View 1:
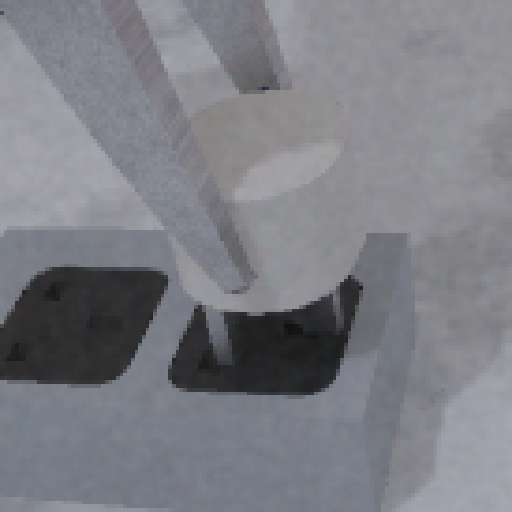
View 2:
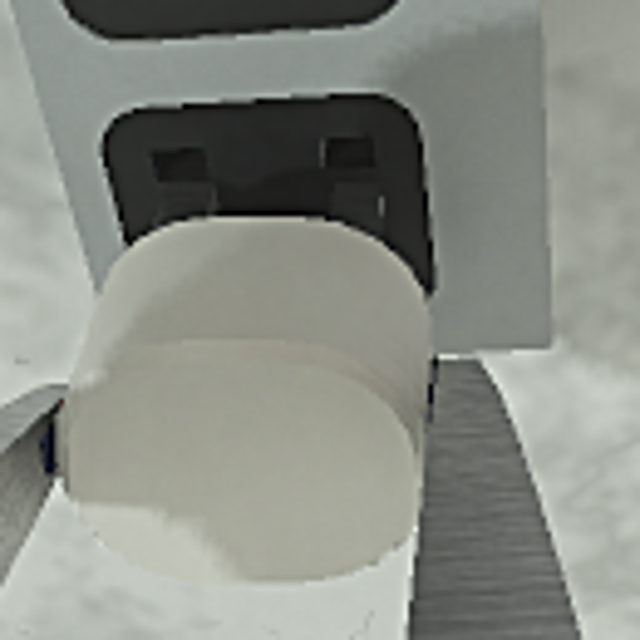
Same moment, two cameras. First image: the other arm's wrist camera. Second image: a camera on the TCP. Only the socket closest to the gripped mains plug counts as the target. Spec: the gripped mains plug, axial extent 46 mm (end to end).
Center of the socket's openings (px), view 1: (267, 328)
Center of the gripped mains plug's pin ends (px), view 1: (290, 327)
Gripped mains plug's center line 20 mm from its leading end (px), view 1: (274, 249)
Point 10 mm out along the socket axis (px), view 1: (260, 291)
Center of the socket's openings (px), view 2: (275, 219)
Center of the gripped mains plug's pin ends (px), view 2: (281, 253)
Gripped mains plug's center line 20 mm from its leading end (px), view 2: (267, 340)
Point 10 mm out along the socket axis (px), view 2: (268, 262)
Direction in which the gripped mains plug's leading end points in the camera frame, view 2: [-0.03, -0.60, 0.80]
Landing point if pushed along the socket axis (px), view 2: (282, 251)
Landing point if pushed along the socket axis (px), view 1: (290, 329)
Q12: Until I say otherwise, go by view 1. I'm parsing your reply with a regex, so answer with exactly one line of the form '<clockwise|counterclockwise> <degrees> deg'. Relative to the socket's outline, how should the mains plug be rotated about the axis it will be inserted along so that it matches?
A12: counterclockwise 4 deg
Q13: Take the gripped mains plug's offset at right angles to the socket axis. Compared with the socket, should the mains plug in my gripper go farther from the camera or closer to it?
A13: It should go farther from the camera.
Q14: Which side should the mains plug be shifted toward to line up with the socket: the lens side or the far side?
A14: the far side
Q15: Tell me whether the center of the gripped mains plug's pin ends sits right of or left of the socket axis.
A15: Right
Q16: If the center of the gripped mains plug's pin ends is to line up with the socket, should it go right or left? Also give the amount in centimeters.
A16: 0.5 cm left
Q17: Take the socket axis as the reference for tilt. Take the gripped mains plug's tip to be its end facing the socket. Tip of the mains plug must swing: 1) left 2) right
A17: 1
